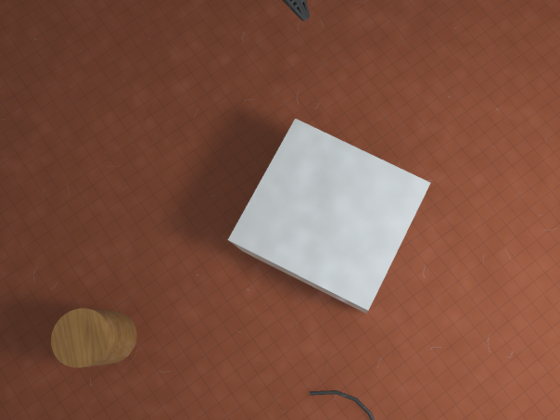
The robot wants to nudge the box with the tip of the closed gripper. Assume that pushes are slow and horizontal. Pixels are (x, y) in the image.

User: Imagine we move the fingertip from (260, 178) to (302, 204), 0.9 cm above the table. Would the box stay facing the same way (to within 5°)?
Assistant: Yes
